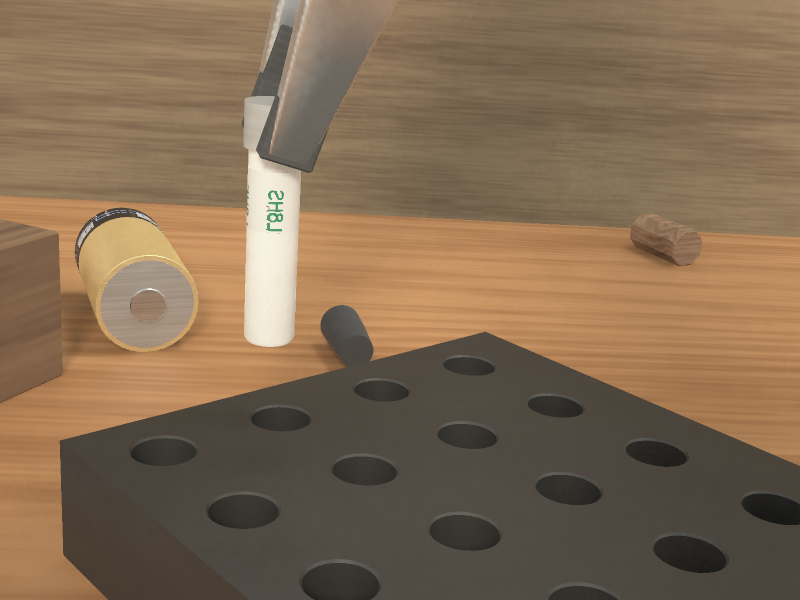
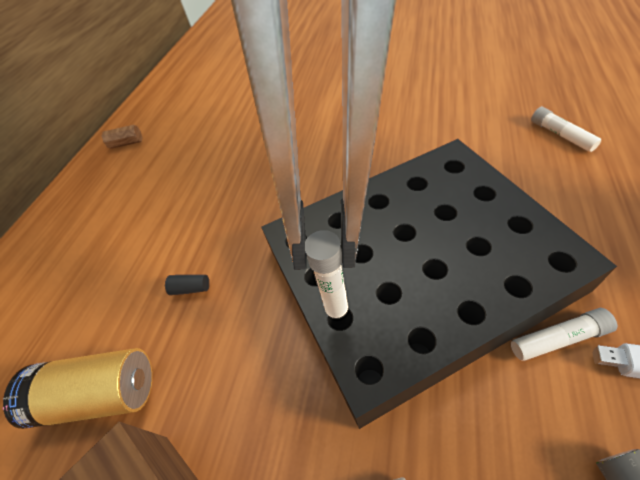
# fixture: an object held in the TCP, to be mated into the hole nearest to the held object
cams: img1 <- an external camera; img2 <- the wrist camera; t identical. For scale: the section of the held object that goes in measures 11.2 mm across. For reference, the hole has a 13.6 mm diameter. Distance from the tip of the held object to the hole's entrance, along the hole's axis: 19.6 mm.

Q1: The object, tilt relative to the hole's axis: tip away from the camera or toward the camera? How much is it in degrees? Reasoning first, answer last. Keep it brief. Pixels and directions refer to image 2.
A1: Tip at [336, 307]
50 mm back along its center line: [323, 249]
If it were straight, that would be at [323, 249]
The difference has a component of 0.0 px away from the camera
At about 2.16 px/mm, that's 0.0 / 2.16 = 0.0 mm
Its upper end leans asin(0.0 / 50) = 0° that way
Answer: 0°

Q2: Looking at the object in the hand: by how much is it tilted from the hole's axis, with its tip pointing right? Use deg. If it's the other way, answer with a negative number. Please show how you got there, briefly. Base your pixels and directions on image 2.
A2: Tip at [336, 307]
50 mm back along its center line: [323, 249]
If it were straight, that would be at [323, 249]
The difference has a component of 0.0 px right
At about 2.66 px/mm, that's 0.0 / 2.66 = 0.0 mm
Its upper end leans asin(0.0 / 50) = 0° that way
Answer: 0

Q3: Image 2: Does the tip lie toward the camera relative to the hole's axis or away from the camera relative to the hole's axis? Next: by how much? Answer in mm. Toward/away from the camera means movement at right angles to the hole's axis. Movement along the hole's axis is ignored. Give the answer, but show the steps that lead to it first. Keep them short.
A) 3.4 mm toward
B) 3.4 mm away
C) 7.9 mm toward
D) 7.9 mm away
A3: Image 2: tip at [336, 307], hole at [340, 318]
Image 1: tip at [269, 338], hole at [281, 417]
Let g be the gap along the axis, d the offset away from image 2's camera, and s the offset to the right in image 2
s ≈ -0.6 mm
In image 2 it looks 5.1 mm out along the axis: 0.42 g + 0.91 d = 5.1
In image 1 it looks 17.5 mm out along the axis: 0.91 g + 0.15 d - 0.39 s = 17.5
Solving: g = 19.5 mm, d = -3.4 mm
Answer: A

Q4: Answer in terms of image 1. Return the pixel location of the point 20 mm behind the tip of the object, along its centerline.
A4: [271, 252]

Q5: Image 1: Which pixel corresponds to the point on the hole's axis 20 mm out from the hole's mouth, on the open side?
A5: [284, 336]

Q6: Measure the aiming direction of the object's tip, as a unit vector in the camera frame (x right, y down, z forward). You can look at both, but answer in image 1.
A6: [-0.07, 0.95, 0.32]

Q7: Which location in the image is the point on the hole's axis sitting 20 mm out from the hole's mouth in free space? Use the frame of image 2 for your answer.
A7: [336, 301]

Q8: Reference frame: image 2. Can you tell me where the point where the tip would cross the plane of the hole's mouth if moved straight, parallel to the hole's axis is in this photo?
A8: [340, 324]

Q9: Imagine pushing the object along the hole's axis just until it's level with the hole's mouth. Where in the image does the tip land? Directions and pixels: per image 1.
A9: [266, 418]

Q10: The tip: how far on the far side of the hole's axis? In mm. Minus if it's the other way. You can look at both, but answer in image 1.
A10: -0.6
